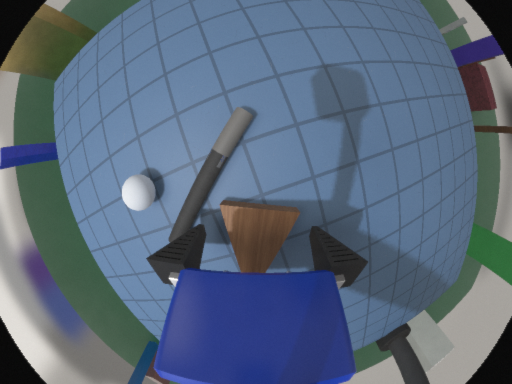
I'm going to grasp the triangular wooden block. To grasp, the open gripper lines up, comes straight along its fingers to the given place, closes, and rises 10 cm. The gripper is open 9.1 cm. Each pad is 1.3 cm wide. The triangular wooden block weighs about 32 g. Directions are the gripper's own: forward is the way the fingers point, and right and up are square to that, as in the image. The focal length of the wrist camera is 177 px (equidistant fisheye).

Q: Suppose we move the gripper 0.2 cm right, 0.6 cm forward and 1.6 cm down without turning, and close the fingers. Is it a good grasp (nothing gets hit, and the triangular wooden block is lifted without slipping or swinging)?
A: Yes

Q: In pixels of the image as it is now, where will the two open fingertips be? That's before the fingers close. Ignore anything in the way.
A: (211, 237) and (307, 238)

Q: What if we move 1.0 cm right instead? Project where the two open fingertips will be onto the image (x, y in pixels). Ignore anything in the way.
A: (216, 230) and (321, 230)
